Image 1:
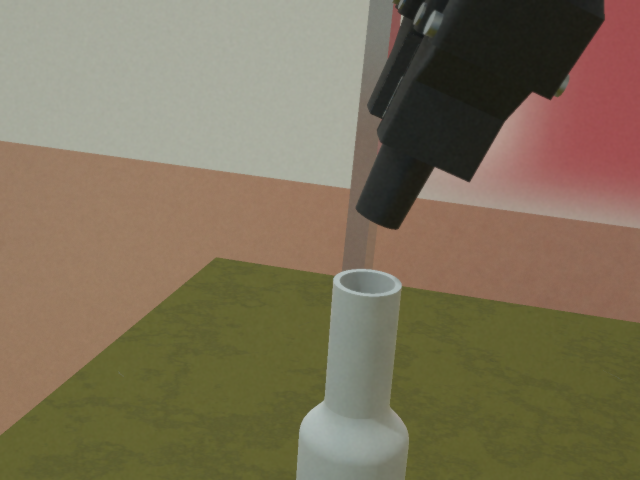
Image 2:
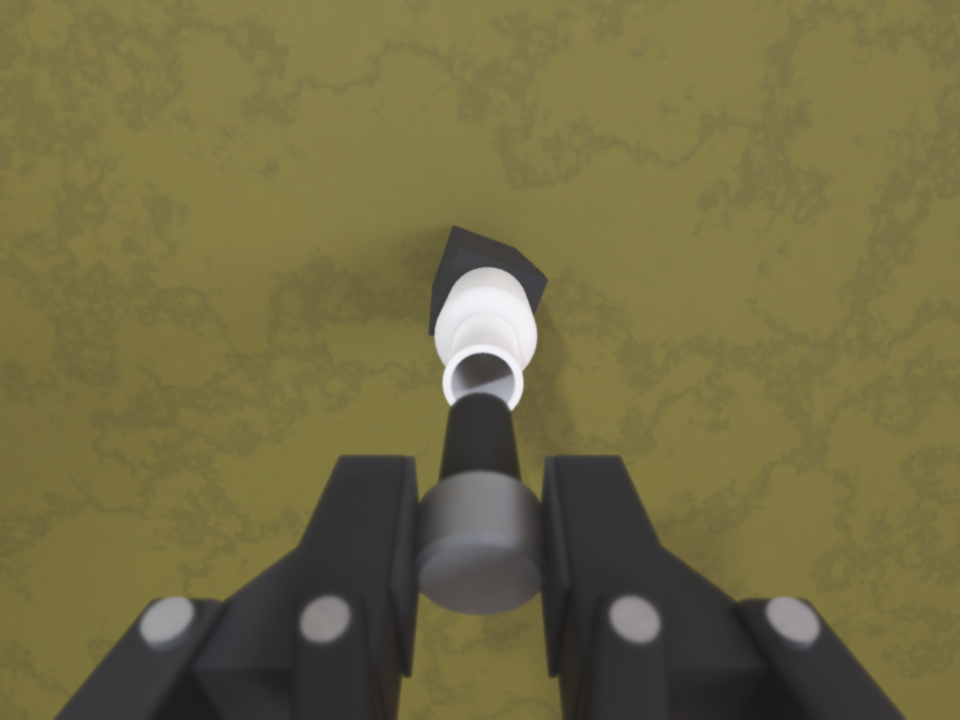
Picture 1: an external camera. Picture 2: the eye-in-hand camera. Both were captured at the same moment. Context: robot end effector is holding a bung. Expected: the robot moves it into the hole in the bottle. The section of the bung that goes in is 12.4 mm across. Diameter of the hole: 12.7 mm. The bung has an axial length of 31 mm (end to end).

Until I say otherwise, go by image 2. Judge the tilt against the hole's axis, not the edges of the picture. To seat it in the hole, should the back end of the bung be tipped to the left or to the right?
left
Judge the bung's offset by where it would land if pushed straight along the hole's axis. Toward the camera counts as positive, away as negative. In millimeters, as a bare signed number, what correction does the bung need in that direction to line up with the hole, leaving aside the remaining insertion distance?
0.9
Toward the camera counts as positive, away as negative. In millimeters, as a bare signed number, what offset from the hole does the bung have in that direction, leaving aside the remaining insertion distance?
-0.9
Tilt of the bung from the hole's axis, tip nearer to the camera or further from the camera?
nearer
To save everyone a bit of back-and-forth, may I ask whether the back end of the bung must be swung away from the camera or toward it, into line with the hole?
Toward
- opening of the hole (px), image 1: [367, 282]
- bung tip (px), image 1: [377, 217]
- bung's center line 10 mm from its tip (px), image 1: [397, 177]
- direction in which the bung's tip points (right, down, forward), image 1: [-0.42, 0.86, 0.29]
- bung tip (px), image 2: [479, 416]
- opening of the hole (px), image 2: [482, 383]
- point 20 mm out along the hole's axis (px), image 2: [480, 421]
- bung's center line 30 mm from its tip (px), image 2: [479, 574]
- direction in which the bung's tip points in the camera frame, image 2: [0.00, -0.59, 0.81]
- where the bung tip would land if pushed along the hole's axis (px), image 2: [481, 388]
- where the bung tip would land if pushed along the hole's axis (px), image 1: [371, 282]
